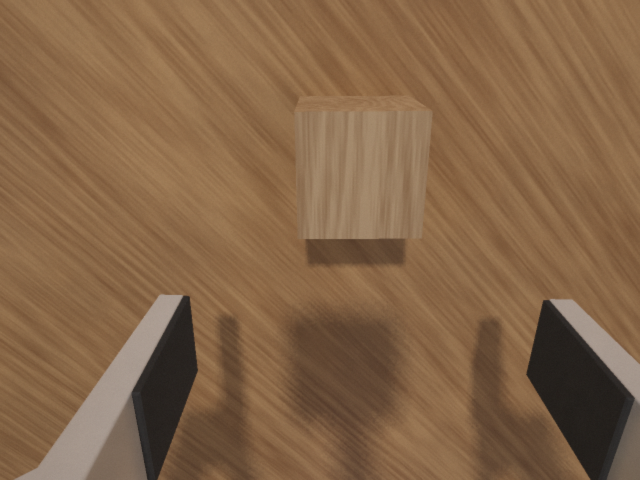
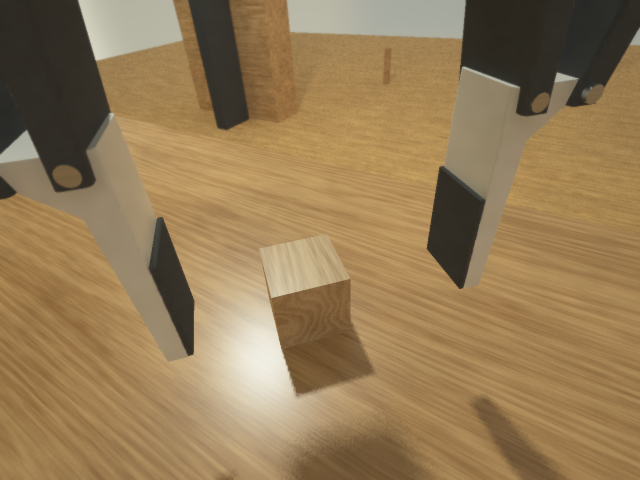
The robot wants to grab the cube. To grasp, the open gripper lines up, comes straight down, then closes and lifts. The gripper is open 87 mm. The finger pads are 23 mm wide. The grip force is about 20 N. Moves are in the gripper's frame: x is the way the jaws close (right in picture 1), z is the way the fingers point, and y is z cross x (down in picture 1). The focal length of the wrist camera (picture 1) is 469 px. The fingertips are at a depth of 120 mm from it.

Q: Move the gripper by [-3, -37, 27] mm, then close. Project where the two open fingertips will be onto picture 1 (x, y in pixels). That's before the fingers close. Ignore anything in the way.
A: [196, 166] and [509, 170]

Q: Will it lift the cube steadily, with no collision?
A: Yes.

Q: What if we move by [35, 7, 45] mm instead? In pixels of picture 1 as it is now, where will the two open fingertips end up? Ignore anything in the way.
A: [327, 278] and [575, 281]

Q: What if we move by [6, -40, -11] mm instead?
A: [192, 201] and [625, 207]
